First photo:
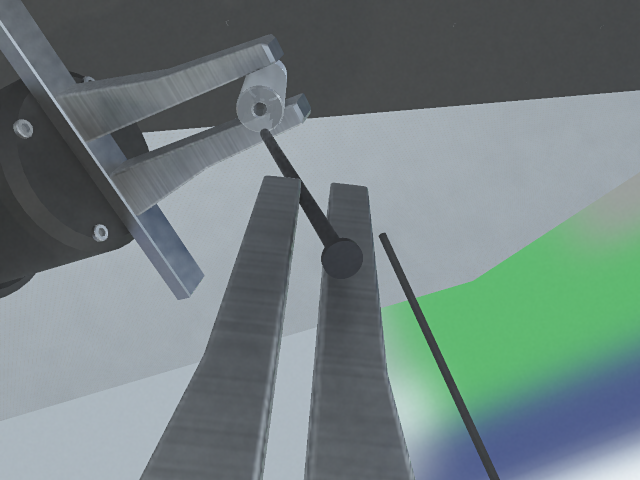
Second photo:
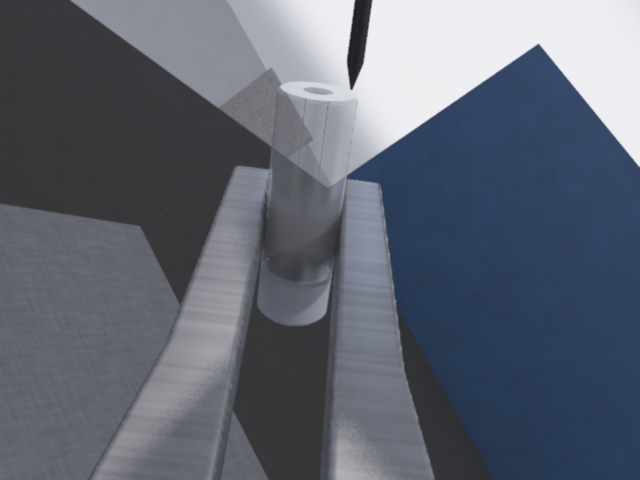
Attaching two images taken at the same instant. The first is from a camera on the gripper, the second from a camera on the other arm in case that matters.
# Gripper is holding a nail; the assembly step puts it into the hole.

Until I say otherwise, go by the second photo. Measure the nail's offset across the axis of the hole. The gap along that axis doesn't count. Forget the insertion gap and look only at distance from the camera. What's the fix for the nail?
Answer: Move it away from the camera.

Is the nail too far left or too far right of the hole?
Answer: right

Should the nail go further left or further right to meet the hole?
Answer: left

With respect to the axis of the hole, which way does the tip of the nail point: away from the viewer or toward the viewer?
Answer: toward

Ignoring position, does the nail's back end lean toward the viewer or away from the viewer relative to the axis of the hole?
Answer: away
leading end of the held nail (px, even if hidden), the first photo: (262,130)
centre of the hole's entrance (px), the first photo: (259,109)
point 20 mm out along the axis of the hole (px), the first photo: (253,139)
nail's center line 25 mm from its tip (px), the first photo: (280,159)
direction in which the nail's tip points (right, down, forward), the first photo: [-0.21, -0.37, 0.90]
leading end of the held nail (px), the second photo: (351,89)
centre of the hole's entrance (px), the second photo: (318,91)
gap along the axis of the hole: 1.0 mm
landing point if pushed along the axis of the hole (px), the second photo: (350,97)
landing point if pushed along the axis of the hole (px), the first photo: (263,129)

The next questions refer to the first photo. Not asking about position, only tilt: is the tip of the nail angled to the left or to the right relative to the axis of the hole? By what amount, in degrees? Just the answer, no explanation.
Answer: 9° left

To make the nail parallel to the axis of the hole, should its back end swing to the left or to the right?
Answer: left
